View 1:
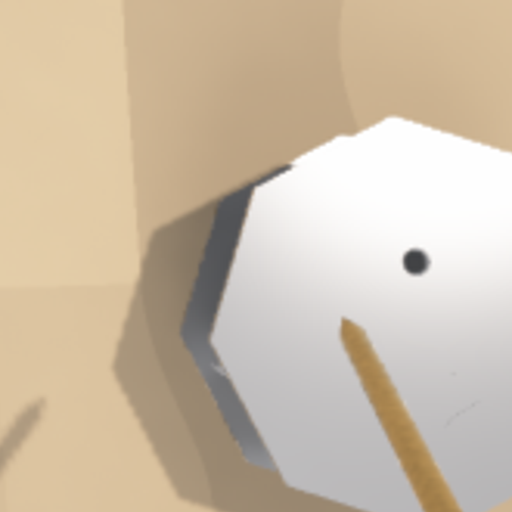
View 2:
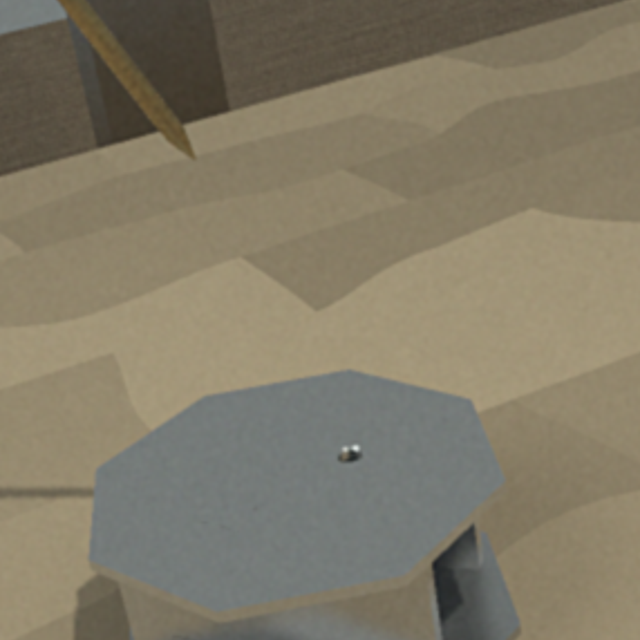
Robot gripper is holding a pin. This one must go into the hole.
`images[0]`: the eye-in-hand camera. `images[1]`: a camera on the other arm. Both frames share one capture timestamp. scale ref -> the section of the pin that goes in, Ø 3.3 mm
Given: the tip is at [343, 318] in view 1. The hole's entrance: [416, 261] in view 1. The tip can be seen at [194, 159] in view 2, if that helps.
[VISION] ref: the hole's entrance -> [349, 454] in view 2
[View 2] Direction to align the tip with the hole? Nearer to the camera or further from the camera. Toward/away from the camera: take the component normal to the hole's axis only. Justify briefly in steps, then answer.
View 2: tip at [194, 159], hole at [349, 454]
View 1: tip at [343, 318], hole at [416, 261]
Let g be the gap along the axis, d the offset away from view 2's camera, and s the offset to the right in view 2
s ≈ -15.3 mm
In view 2 it looks 48.8 mm out along the axis: 0.86 g + 0.52 d + 0.02 s = 48.8
In view 1 it looks -9.2 mm out along the axis: 0.35 g - 0.88 d + 0.33 s = -9.2
Solving: g = 43.7 mm, d = 22.1 mm
=> Nearer
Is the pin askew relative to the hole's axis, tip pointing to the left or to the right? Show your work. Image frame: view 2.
Tip at [194, 159]
20 mm back along its center line: [115, 56]
If it were straight, that would be at [169, 31]
The difference has a component of 57.6 px to the left
At about 6.83 px/mm, that's 57.6 / 6.83 = 8.4 mm
Its back end leans asin(8.4 / 20) = 25° that way, so its tip points to the right
=> Right
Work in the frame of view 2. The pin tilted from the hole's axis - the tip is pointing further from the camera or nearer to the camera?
Further
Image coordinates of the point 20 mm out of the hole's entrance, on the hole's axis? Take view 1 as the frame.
[466, 259]
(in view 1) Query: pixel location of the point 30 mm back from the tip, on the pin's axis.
[410, 448]
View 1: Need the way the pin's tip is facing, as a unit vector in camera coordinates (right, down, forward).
[0.05, -0.33, 0.94]
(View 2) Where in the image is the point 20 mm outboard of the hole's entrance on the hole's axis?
[331, 340]
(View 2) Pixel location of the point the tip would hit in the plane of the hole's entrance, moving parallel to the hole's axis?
[244, 405]
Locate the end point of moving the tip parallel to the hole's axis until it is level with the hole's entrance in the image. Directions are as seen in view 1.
[258, 311]
